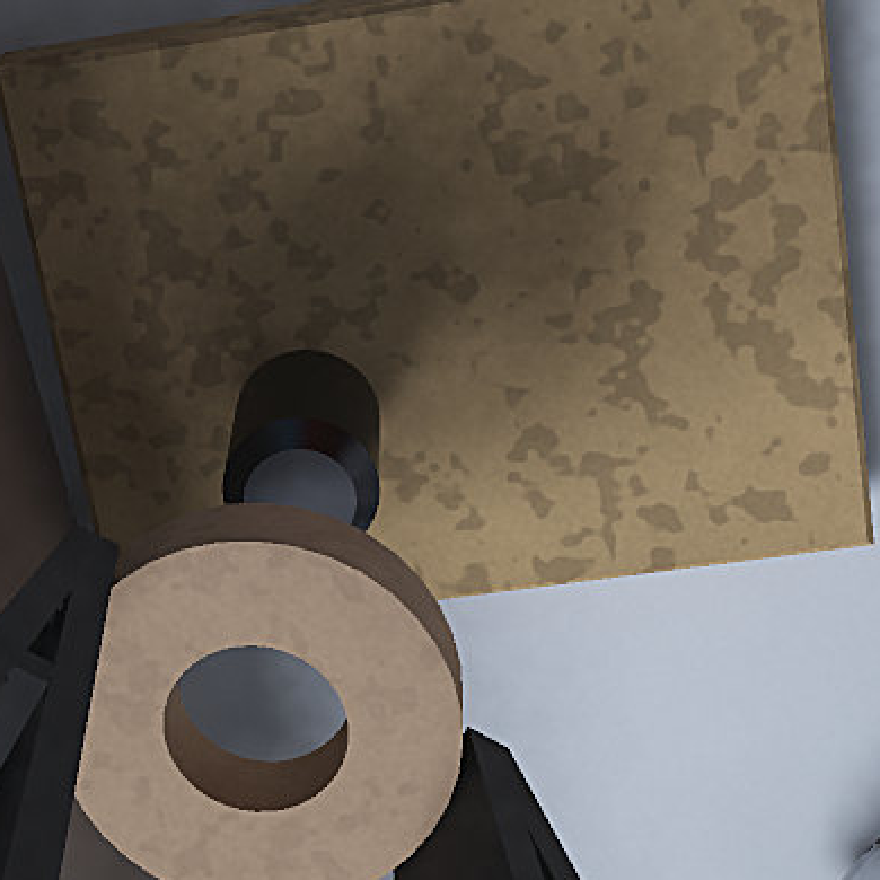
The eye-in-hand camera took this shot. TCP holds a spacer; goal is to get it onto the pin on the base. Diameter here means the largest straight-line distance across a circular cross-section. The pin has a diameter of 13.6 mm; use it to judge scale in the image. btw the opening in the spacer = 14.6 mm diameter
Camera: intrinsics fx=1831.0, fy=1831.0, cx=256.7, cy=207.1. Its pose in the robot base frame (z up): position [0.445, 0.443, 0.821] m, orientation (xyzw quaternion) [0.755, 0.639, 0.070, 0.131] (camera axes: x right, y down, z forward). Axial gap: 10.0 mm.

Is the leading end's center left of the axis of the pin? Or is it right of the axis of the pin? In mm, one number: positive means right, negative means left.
-1.4

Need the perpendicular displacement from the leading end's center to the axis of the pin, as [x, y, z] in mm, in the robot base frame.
[-10.9, 4.4, 0.0]

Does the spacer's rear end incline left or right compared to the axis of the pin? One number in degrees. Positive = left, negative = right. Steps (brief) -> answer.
Leading end at (265, 682)
10 mm back along its center line: (251, 749)
If it were straight, that would be at (257, 752)
The difference has a component of 6.1 px left
At about 13.1 px/mm, that's 6.1 / 13.1 = 0.5 mm
Its rear end leans asin(0.5 / 10) = 3° that way, so its leading end points right
So: 3

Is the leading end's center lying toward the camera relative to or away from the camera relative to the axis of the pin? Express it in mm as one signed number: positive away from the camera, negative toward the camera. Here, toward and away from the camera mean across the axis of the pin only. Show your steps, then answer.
Leading end at (265, 682), pin at (300, 500)
Gap along the axis ≈ 10.0 mm
Pushed straight on, it lands at (271, 620)
Its miss has a component of 122.4 px away from the camera
Scale that way ≈ 10.49 px/mm
Offset = 122.4 / 10.49 = 11.7 mm
So: 11.7

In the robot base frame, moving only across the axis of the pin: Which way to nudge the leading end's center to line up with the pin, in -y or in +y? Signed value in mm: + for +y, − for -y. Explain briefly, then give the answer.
Move right ≈ 1.4 mm, along [0.26, 0.97, 0.00]
Move away from the camera ≈ -11.7 mm, along [0.97, -0.26, 0.00]
y: 1.4 × 0.97 + -11.7 × -0.26 = 4.4 mm
So: 4.4
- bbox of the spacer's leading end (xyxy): [72, 501, 462, 853]
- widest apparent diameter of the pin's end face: 112 px
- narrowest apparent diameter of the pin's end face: 102 px
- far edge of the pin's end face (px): (294, 551)
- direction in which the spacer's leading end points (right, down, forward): [0.11, -0.27, 0.96]
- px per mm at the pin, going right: 11.8
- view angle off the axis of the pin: 26°
